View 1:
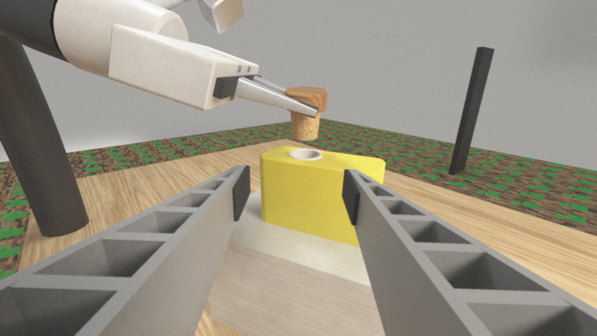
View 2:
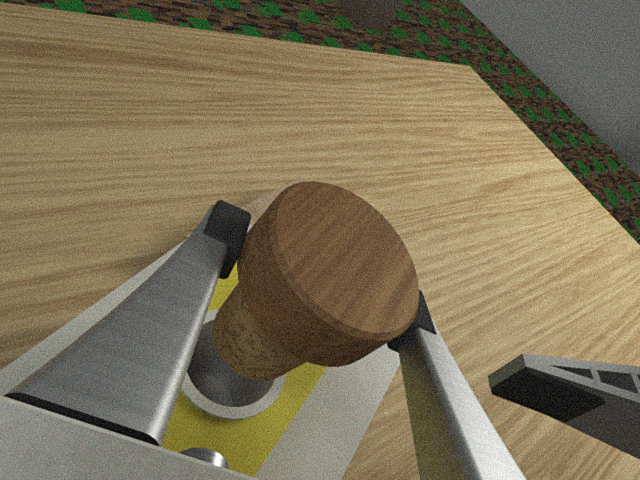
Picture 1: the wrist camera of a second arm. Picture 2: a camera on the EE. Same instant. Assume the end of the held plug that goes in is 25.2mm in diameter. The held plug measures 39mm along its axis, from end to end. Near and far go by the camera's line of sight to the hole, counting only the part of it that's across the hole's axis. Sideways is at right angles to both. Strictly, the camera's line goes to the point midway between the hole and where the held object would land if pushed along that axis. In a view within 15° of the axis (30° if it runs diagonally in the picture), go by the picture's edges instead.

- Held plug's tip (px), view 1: x=304, y=135
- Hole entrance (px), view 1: x=305, y=153
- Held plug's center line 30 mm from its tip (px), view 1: x=305, y=102
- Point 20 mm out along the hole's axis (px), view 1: x=306, y=132
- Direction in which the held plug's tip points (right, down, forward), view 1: [-0.01, 0.88, 0.47]
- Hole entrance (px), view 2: x=232, y=359
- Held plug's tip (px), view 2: x=256, y=336
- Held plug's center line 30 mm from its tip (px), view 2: x=325, y=275
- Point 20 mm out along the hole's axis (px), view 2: x=258, y=324
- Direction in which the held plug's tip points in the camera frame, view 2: [-0.55, 0.54, 0.64]
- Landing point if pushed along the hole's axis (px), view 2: x=234, y=364
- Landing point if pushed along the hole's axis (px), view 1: x=304, y=153
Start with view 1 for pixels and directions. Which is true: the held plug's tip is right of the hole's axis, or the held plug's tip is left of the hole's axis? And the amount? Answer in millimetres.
Left, 1 mm
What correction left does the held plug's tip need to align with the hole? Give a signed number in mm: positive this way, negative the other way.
-1
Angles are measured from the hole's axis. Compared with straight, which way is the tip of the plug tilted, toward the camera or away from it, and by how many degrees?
Away from the camera, 8°
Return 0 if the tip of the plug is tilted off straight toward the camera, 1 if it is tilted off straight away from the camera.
1
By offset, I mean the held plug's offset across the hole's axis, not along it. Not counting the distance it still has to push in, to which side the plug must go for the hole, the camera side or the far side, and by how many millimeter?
To the far side, 1 mm.
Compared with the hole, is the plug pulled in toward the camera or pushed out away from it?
Pulled in
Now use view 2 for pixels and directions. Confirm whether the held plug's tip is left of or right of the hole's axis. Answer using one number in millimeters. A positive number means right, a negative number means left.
1
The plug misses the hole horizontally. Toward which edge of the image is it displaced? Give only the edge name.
right
